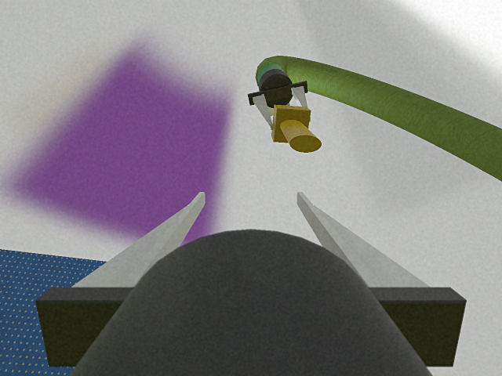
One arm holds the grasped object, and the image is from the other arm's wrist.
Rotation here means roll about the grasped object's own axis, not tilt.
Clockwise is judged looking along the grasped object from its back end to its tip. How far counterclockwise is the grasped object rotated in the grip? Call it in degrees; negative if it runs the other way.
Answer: 16
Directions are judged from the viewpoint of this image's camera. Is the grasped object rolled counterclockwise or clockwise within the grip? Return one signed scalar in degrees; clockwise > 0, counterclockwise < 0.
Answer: 16
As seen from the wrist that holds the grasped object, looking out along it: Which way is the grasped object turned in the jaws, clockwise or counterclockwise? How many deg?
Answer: counterclockwise, 16°
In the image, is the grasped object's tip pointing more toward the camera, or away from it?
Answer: toward
